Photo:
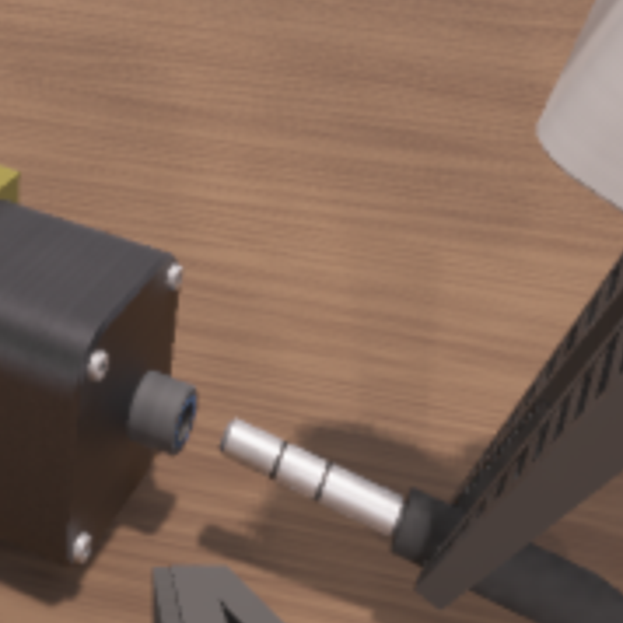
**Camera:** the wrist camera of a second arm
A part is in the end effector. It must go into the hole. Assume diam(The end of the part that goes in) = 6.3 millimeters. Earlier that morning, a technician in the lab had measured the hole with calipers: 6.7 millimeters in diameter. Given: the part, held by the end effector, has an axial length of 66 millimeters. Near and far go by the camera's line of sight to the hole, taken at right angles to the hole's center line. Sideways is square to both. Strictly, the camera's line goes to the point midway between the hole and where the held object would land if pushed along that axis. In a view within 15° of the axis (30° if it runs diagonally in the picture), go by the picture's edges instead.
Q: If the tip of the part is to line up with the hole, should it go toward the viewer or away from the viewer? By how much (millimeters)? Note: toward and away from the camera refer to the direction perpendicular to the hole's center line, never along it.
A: Unclear from this view: probably between 2.0 mm toward and 8.0 mm away. A closer look or another angle would help.
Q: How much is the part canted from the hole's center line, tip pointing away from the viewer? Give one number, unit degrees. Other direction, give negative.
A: -10
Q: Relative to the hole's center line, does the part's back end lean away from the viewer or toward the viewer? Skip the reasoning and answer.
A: Away
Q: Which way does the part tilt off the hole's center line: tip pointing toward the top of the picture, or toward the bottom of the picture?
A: Up
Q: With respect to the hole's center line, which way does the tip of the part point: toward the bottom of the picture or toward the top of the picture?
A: Up
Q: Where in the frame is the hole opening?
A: [185, 421]
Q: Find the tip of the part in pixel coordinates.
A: [224, 434]
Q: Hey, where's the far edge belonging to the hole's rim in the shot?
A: [190, 423]
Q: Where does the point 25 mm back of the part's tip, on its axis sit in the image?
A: [370, 504]
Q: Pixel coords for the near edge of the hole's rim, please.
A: [180, 419]
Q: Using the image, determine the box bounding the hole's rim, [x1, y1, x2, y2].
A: [177, 401, 193, 441]
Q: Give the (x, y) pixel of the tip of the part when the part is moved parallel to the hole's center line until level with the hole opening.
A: [183, 419]
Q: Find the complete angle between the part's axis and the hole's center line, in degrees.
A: 11
